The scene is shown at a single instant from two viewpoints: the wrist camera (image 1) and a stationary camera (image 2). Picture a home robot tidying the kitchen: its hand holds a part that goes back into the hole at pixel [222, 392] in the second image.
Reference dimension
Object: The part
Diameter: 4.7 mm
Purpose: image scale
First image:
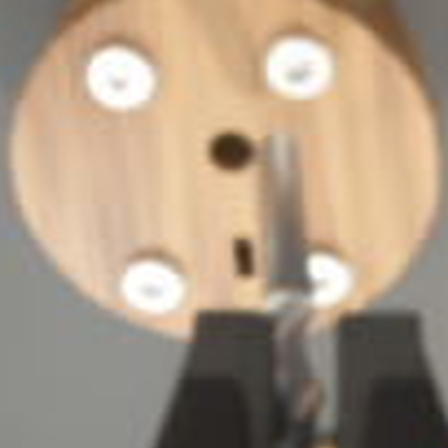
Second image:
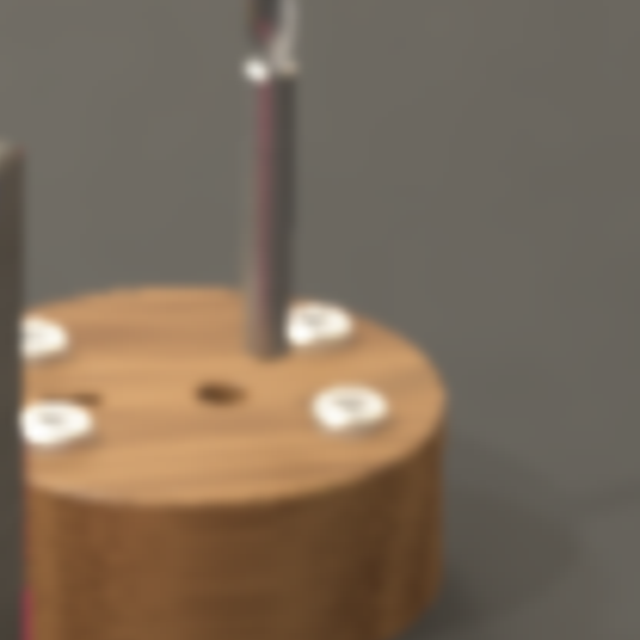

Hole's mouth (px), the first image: (231, 152)
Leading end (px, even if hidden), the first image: (276, 150)
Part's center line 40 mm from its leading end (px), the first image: (296, 388)
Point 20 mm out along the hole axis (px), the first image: (219, 247)
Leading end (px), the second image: (267, 353)
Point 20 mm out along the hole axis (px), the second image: (223, 199)
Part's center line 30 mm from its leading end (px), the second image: (270, 64)
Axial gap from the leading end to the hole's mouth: 6.4 mm
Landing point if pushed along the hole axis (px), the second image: (267, 415)
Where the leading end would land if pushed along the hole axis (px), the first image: (278, 123)
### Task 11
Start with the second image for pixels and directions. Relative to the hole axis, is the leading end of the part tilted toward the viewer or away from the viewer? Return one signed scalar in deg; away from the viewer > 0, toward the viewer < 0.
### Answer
3.6
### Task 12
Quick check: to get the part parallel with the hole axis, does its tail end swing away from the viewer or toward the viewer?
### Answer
Away
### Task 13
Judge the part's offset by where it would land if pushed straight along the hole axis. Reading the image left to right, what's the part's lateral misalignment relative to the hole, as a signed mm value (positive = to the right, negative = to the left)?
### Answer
+4.3 mm
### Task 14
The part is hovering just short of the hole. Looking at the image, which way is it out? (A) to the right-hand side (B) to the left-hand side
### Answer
A
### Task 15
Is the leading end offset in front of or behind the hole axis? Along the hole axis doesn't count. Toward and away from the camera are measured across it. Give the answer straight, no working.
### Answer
In front
